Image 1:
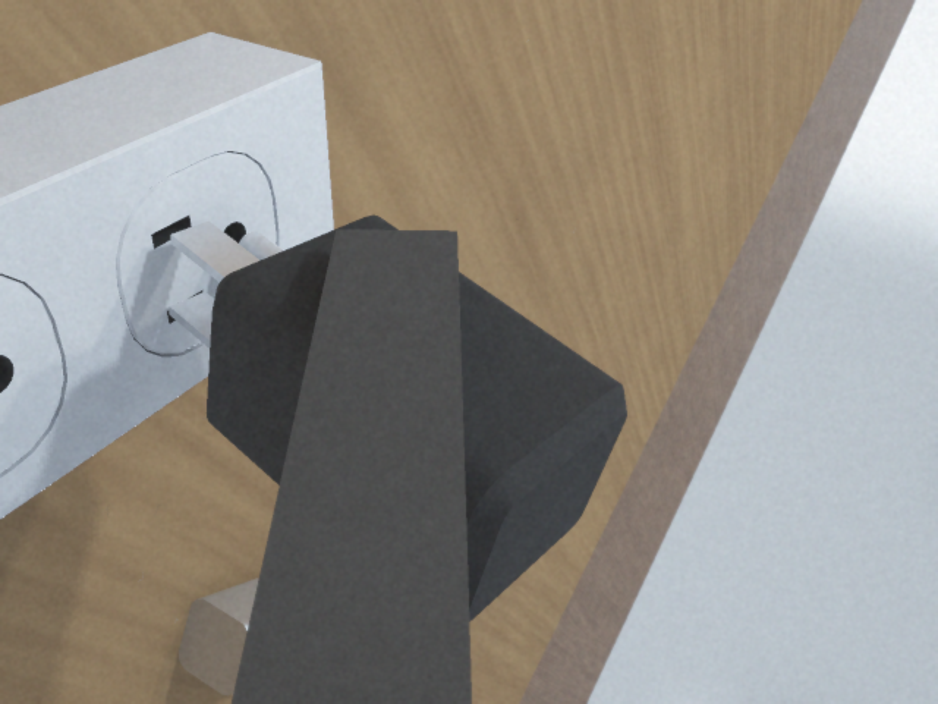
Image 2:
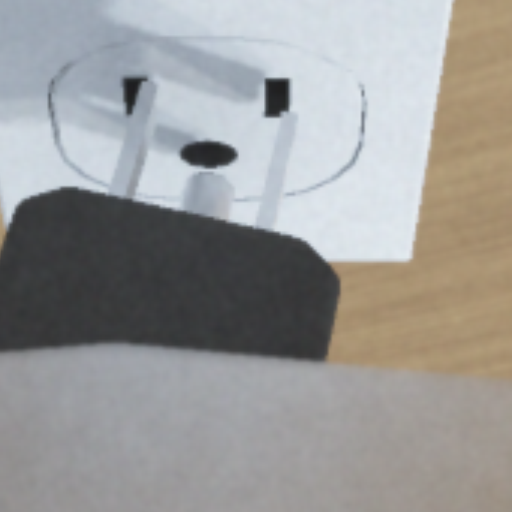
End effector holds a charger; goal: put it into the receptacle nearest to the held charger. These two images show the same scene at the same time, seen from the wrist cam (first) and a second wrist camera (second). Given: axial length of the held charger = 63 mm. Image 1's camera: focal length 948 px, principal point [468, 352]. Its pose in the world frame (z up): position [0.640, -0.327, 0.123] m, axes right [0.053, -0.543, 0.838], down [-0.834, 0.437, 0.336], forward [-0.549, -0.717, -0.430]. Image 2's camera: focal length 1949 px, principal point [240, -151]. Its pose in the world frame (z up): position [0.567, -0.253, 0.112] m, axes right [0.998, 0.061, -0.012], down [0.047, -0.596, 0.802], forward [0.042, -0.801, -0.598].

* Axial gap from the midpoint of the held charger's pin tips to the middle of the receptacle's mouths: 2 mm
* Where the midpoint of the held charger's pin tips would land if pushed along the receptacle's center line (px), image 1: [204, 250]
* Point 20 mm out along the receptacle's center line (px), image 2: [202, 330]
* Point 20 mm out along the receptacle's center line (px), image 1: [308, 297]
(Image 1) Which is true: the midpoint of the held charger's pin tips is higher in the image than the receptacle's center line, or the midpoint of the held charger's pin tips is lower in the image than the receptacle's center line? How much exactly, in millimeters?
1 mm higher
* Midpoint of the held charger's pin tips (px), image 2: [215, 147]
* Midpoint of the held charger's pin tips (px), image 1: [216, 255]
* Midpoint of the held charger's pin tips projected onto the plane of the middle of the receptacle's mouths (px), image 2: [216, 124]
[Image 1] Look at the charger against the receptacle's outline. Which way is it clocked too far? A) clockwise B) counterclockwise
A
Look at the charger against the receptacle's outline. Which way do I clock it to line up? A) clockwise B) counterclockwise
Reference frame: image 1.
B
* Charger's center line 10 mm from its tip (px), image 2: [190, 239]
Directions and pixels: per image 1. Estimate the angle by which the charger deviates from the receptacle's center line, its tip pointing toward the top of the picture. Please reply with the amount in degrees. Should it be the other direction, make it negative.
13
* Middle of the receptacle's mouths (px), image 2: [207, 124]
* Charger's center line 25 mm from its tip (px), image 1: [333, 348]
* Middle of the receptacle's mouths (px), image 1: [205, 255]
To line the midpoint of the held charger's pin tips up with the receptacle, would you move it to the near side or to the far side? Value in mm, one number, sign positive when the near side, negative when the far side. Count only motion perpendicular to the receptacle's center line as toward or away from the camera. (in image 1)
-1
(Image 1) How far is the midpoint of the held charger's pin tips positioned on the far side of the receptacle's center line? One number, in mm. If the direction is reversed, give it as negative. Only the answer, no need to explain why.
-1
